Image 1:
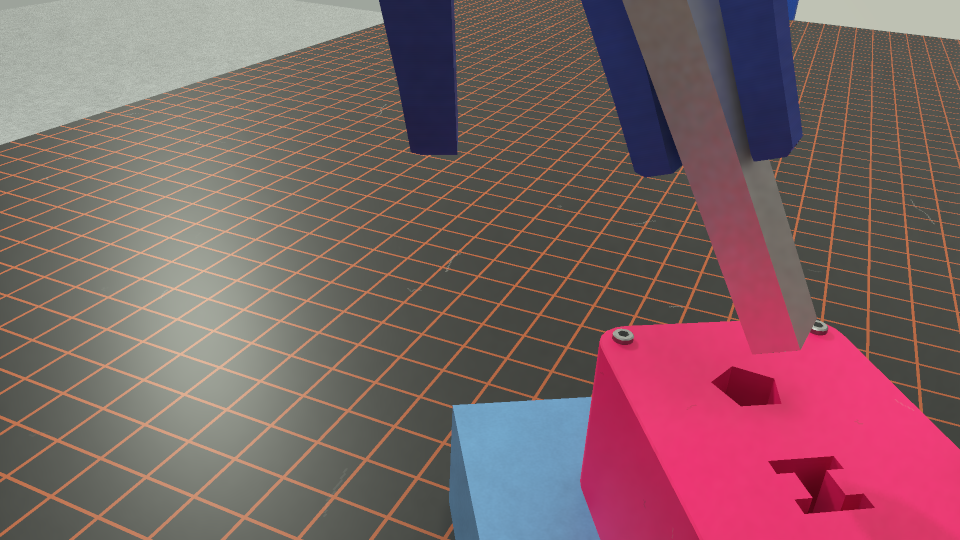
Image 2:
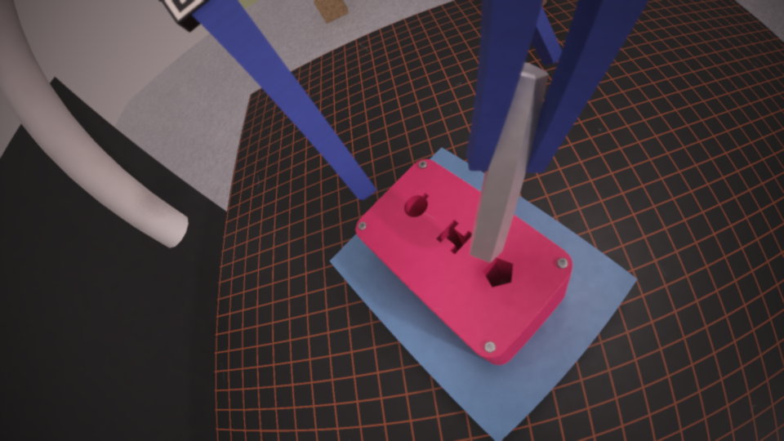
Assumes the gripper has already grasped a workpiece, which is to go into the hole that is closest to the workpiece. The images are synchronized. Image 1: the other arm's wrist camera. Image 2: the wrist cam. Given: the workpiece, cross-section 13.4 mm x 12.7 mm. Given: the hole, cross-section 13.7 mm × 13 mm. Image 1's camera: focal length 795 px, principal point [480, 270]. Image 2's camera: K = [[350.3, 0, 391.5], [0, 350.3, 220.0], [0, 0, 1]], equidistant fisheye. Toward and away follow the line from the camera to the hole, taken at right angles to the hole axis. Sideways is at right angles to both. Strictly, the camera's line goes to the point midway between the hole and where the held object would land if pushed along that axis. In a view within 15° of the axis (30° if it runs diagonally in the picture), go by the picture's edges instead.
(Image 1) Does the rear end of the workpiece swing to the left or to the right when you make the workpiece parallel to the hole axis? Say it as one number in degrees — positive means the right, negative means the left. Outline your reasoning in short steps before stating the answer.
Lower end at [778, 333]
50 mm back along its center line: [699, 96]
If it were straight, that would be at [851, 58]
The difference has a component of 135.6 px to the left
At about 6.86 px/mm, that's 135.6 / 6.86 = 19.8 mm
Its rear end leans asin(19.8 / 50) = 23° that way, so its lower end points to the right
=> +23

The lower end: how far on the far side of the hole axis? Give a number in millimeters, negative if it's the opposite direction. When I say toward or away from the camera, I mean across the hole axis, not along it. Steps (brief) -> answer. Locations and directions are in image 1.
Image 1: lower end at [778, 333], hole at [747, 386]
Image 2: lower end at [484, 250], hole at [498, 272]
Let g be the gap along the axis, d the offset away from image 1's camera, and s the offset to the right in image 1
s ≈ 3.0 mm
In image 1 it looks 10.9 mm out along the axis: 0.84 g + 0.55 d - 0.01 s = 10.9
In image 2 it looks 9.9 mm out along the axis: 0.34 g - 0.94 d + 0.04 s = 9.9
Solving: g = 16.0 mm, d = -4.6 mm
=> -4.6

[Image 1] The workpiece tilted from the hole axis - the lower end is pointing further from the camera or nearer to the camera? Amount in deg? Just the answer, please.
further, 17°
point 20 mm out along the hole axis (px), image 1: [769, 300]
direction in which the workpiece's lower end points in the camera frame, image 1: [0.43, 0.76, 0.49]
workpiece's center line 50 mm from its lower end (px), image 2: [511, 136]
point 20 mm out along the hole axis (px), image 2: [493, 255]
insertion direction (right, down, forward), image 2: [0.38, 0.45, 0.81]
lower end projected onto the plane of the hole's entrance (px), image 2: [489, 264]
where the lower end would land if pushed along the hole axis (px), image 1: [760, 404]

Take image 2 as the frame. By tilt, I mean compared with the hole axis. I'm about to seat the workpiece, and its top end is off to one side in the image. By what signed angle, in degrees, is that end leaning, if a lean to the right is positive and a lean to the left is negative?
24°

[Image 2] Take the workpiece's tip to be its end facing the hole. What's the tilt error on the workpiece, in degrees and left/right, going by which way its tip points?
24° left
